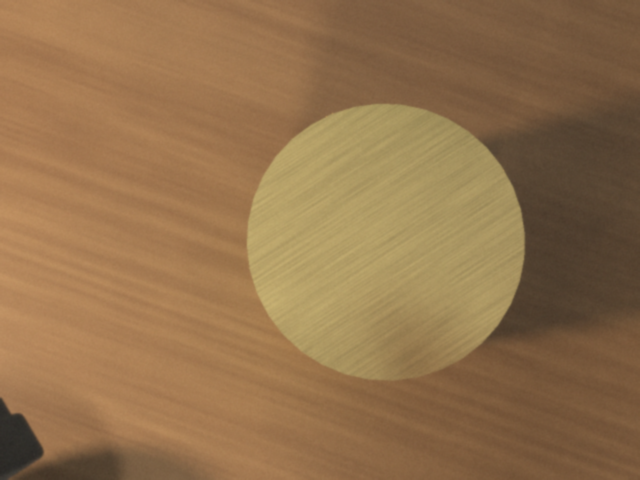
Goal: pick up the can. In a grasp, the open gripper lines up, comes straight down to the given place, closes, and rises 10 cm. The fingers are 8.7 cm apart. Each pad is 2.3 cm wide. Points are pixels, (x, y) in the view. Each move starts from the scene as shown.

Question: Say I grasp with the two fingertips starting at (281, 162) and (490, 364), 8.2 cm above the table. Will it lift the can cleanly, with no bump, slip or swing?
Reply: Yes

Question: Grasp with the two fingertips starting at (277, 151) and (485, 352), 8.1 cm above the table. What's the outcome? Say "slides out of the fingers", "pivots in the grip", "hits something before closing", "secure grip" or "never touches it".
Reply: secure grip

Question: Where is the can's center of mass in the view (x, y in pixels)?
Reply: (371, 256)

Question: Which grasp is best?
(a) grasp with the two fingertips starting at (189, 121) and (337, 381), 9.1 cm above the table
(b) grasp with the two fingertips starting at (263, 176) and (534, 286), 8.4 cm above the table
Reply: (b)

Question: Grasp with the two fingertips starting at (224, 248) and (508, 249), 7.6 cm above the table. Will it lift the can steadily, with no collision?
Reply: Yes

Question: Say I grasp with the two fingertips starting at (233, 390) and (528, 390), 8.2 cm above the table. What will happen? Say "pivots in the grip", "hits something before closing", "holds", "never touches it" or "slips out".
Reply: slips out

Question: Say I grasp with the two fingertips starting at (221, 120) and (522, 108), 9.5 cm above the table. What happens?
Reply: It slips out as the fingers close.

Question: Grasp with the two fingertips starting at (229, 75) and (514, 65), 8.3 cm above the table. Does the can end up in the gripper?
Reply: No.

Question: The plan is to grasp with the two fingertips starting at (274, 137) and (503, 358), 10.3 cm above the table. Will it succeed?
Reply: Yes.
